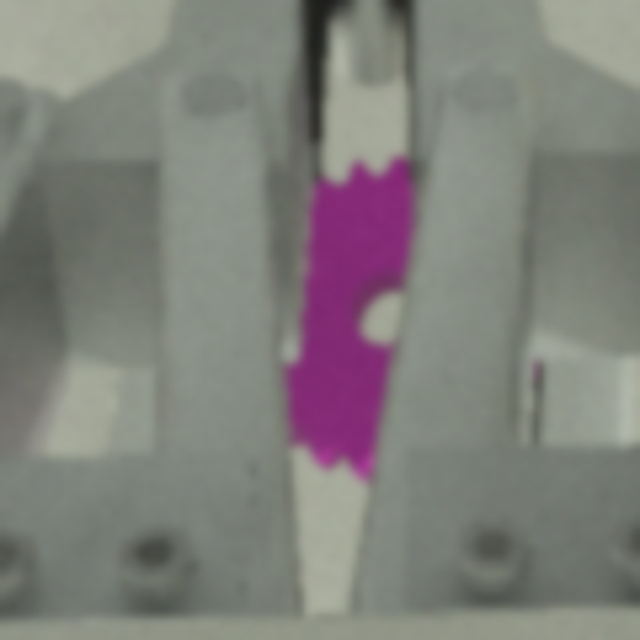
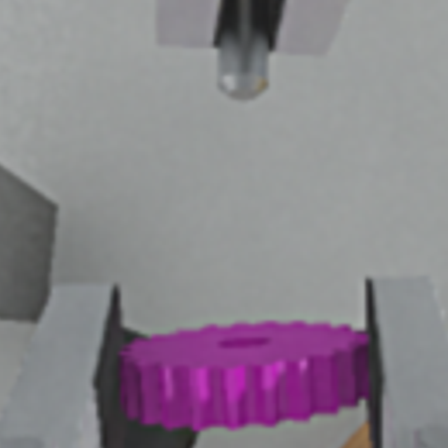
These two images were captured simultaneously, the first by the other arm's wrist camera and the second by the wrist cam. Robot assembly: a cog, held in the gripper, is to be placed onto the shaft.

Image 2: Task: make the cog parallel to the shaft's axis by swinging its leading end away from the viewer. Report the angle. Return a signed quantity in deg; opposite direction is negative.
26
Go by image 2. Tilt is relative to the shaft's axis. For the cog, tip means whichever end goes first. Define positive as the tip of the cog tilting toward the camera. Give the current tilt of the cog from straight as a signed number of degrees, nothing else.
26
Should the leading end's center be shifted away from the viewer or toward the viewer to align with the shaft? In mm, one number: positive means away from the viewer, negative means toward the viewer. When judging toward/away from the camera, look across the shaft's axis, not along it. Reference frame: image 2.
-2.0
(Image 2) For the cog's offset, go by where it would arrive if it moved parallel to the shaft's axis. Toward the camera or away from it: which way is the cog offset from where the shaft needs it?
Away
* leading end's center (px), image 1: (387, 307)
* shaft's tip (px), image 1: (373, 71)
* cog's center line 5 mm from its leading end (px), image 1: (394, 320)
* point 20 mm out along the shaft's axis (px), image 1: (380, 219)
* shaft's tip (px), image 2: (243, 94)
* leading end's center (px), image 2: (244, 342)
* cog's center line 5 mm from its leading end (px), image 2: (246, 378)
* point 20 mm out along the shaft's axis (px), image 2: (243, 228)
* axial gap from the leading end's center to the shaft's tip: 35.6 mm
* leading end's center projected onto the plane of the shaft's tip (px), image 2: (243, 100)
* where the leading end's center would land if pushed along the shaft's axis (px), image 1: (376, 57)
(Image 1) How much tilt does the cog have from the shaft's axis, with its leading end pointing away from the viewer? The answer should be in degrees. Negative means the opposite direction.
-25
